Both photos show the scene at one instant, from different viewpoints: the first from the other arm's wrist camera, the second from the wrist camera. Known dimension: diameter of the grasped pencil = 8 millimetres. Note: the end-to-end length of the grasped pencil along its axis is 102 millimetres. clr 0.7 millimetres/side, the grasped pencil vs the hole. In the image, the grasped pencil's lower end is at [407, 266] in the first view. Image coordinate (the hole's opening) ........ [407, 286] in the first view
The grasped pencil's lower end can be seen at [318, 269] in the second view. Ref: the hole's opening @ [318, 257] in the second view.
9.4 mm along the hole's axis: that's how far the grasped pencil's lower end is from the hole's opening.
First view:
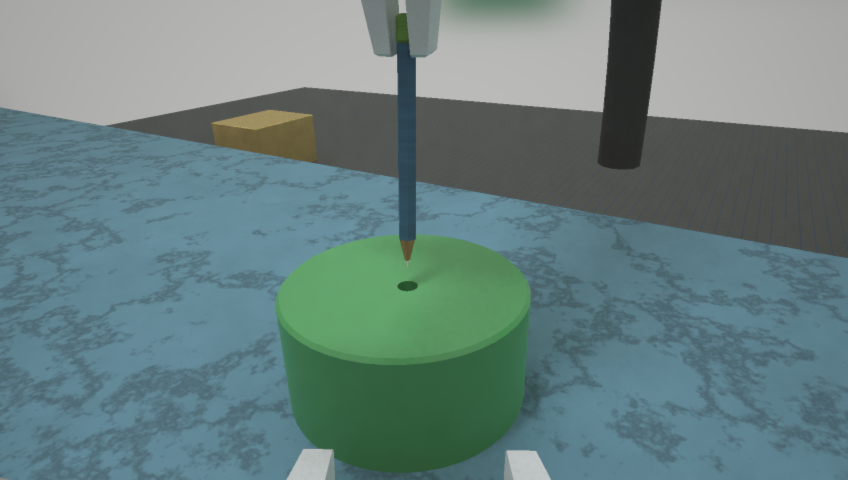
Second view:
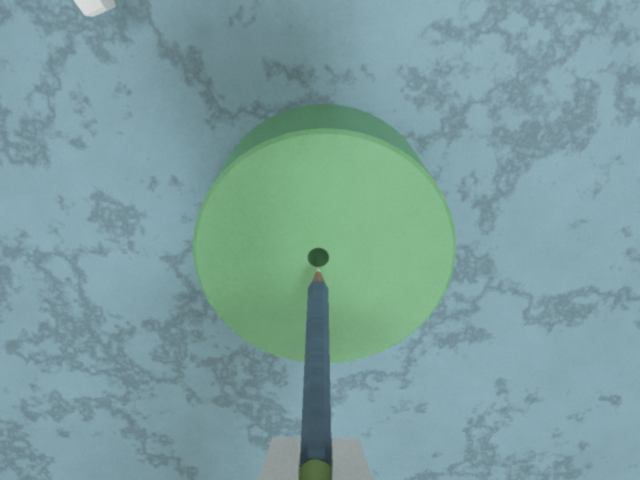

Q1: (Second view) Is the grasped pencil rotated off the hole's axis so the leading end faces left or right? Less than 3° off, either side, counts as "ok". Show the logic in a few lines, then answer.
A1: Leading end at [318, 269]
50 mm back along its center line: [317, 351]
If it were straight, that would be at [318, 344]
The difference has a component of 1.2 px left
At about 3.13 px/mm, that's 1.2 / 3.13 = 0.4 mm
Its tail end leans asin(0.4 / 50) = 0° that way
Answer: ok

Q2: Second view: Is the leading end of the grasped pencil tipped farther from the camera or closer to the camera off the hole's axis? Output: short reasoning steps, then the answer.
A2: Leading end at [318, 269]
50 mm back along its center line: [317, 351]
If it were straight, that would be at [318, 344]
The difference has a component of 7.4 px farther from the camera
At about 2.54 px/mm, that's 7.4 / 2.54 = 2.9 mm
Its tail end leans asin(2.9 / 50) = 3° that way, so its leading end points closer to the camera
Answer: closer

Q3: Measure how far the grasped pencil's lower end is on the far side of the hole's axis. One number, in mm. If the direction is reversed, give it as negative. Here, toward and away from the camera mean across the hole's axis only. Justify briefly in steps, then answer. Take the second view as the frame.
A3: The second view: leading end at [318, 269], hole at [318, 257]
The first view: leading end at [407, 266], hole at [407, 286]
Let g be the gap along the axis, d the offset away from the second view's camera, and s the offset to the right in the second view
s ≈ 0.0 mm
In the second view it looks 4.8 mm out along the axis: 0.46 g + 0.89 d = 4.8
In the first view it looks 8.4 mm out along the axis: 0.87 g + 0.45 d + 0.2 s = 8.4
Solving: g = 9.4 mm, d = 0.5 mm
Answer: +0.5

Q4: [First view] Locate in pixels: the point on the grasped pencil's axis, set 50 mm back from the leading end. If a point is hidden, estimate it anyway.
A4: [406, 154]

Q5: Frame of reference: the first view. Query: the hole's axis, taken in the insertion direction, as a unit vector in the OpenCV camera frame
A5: [0.02, 0.91, 0.41]

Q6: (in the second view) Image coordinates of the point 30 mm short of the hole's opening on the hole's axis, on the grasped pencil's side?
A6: [318, 294]

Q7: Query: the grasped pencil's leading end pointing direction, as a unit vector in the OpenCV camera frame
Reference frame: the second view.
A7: [0.00, -0.48, 0.88]

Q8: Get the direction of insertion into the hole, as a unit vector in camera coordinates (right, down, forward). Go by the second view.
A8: [0.00, -0.43, 0.90]

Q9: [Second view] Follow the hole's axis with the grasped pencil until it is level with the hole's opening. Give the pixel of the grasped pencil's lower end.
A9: [318, 258]

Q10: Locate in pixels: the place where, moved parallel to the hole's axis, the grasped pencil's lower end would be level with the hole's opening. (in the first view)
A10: [408, 285]
